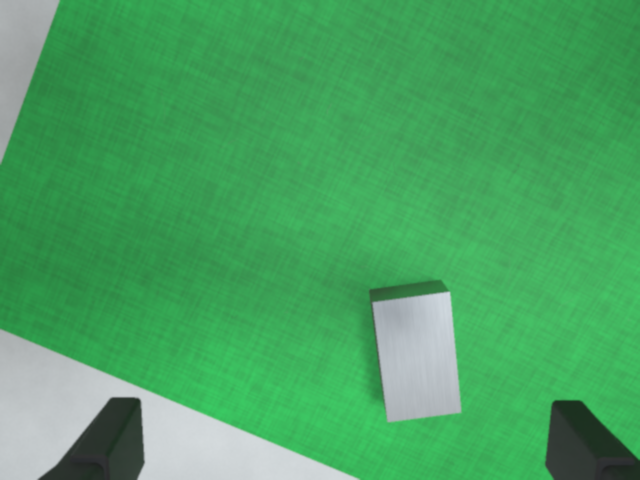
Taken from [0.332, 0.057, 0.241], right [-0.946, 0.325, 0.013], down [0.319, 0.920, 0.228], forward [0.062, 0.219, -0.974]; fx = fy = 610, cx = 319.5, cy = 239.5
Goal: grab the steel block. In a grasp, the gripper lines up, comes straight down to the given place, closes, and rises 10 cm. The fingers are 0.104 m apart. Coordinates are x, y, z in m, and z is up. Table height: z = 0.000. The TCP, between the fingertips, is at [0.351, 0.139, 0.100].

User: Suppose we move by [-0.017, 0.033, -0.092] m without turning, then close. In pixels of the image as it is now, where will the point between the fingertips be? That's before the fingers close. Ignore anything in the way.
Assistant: [397, 368]

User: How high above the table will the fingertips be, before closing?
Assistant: 0.007 m

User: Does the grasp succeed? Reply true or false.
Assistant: true
